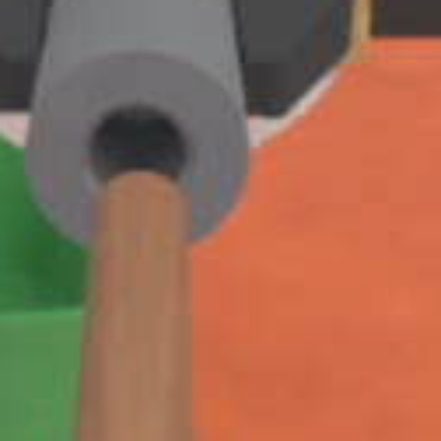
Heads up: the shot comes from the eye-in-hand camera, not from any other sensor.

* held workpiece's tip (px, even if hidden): (139, 211)
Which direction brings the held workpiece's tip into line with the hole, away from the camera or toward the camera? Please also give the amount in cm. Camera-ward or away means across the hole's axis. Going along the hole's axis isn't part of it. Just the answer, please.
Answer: away, 0.30 cm
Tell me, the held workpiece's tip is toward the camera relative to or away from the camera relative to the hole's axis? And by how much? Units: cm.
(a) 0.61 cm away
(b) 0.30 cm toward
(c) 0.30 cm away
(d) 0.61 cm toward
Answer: b
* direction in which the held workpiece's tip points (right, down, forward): [0.05, -0.49, 0.87]
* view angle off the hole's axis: 24°
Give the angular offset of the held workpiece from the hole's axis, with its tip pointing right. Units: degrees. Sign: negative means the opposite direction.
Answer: 0
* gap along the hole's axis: 1.98 cm
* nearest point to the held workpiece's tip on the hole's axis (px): (134, 239)
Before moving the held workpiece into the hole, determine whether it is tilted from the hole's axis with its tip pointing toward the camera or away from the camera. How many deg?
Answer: 0°
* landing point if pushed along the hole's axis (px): (141, 133)
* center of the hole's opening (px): (136, 158)
